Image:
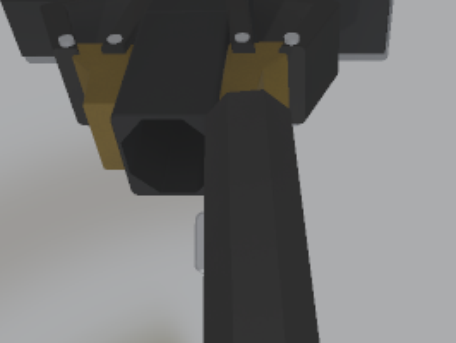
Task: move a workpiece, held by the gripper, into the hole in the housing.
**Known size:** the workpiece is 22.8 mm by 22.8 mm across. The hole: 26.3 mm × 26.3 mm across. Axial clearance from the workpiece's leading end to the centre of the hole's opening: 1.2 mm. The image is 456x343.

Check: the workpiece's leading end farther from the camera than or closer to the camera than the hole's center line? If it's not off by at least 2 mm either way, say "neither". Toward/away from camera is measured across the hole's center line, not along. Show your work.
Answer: Tip at x=249, y=126, hole at x=170, y=158
Gap along the axis ≈ 1.2 mm
Pushed straight in, it lands at x=249, y=123
Its miss has a component of 50.2 px closer to the camera
Scale that way ≈ 2.91 px/mm
Offset = 50.2 / 2.91 = 17.3 mm
Final answer: closer

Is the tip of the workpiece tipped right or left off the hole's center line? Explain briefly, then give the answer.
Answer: Tip at x=249, y=126
50 mm back along its center line: x=257, y=263
If it were straight, that would be at x=235, y=263
The difference has a component of 22.0 px right
At about 4.45 px/mm, that's 22.0 / 4.45 = 4.9 mm
Its rear end leans asin(4.9 / 50) = 6° that way, so its tip points left
Final answer: left
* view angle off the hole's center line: 40°
